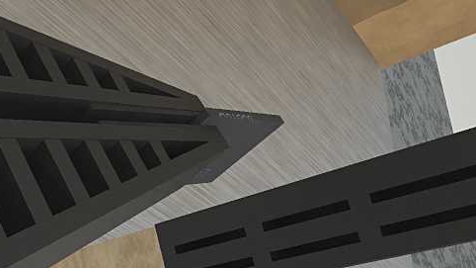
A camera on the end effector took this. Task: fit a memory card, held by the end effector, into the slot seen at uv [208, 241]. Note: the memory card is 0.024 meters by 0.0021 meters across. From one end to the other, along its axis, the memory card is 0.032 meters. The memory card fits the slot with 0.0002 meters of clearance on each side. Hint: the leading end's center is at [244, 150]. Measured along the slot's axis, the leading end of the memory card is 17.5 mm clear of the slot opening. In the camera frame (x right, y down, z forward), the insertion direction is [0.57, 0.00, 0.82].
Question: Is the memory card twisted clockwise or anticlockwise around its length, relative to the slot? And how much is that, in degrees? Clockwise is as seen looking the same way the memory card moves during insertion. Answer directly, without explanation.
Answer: 19 degrees anticlockwise

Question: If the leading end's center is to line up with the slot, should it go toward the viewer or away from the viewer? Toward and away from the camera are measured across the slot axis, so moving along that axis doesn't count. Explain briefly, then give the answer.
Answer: Leading end at [244, 150], slot at [208, 241]
Gap along the axis ≈ 17.5 mm
Pushed straight in, it lands at [276, 149]
Its miss has a component of 81.9 px toward the viewer
Scale that way ≈ 3.22 px/mm
Offset = 81.9 / 3.22 = 25.4 mm
=> Away

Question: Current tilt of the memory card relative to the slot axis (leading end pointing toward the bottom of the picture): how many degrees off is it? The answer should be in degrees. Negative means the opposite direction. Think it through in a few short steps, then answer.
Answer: Leading end at [244, 150]
10 mm back along its center line: [223, 150]
If it were straight, that would be at [222, 150]
The difference has a component of 0.1 px toward the top of the picture
At about 4.5 px/mm, that's 0.1 / 4.5 = 0.0 mm
Its back end leans asin(0.0 / 10) = 0° that way
=> 0

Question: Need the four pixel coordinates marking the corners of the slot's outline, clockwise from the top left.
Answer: [174, 246], [244, 227], [246, 236], [176, 254]

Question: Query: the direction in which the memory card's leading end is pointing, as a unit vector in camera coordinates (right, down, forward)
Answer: [0.56, 0.01, 0.83]

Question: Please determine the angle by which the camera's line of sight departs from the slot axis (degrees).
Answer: 33
